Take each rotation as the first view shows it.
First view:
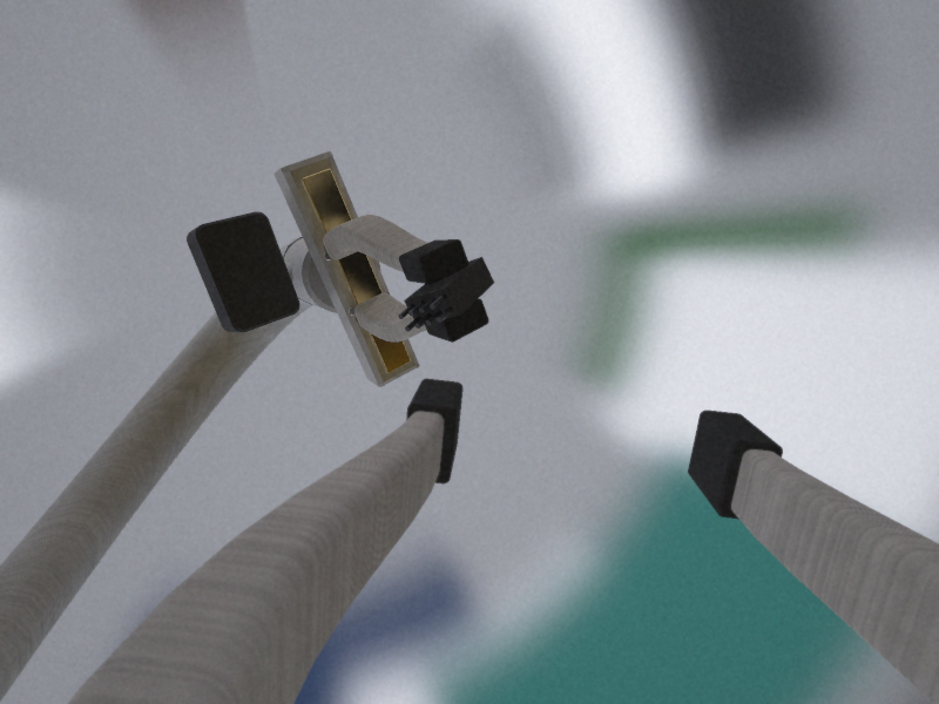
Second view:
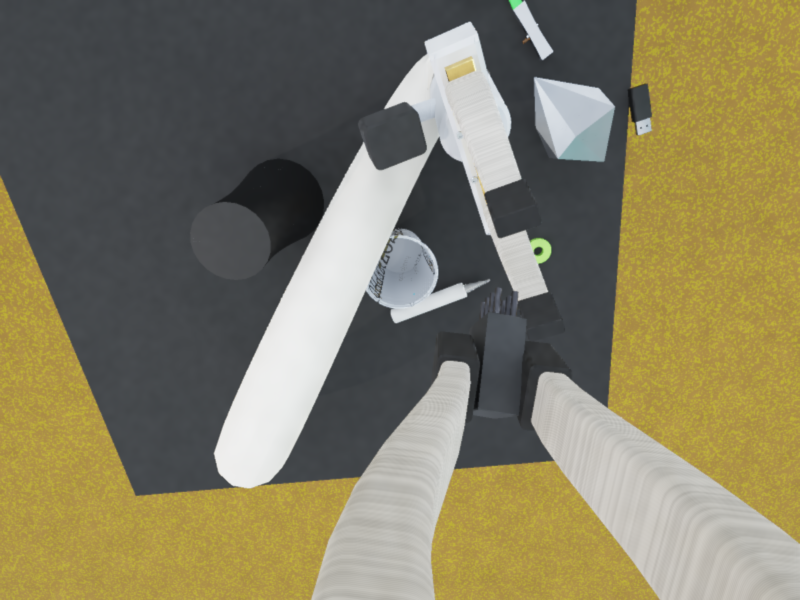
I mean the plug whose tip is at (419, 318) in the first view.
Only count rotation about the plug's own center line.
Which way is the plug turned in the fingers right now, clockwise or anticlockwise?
Anticlockwise

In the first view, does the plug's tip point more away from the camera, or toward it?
Toward
